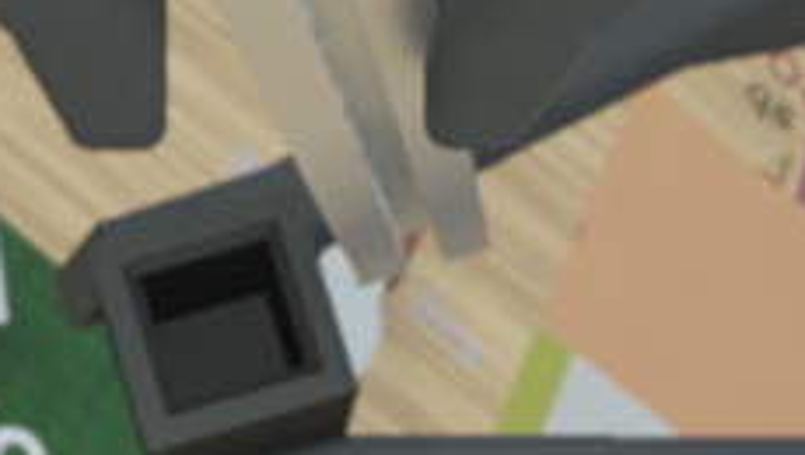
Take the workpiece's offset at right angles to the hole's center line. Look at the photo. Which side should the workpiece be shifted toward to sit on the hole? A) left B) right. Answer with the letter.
A
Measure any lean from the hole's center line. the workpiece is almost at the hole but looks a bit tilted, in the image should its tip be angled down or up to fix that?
its tip should be angled down.
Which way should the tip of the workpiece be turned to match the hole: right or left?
Left
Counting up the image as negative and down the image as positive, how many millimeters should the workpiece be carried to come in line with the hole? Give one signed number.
+7 mm
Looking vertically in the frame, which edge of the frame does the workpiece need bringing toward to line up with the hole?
The bottom edge
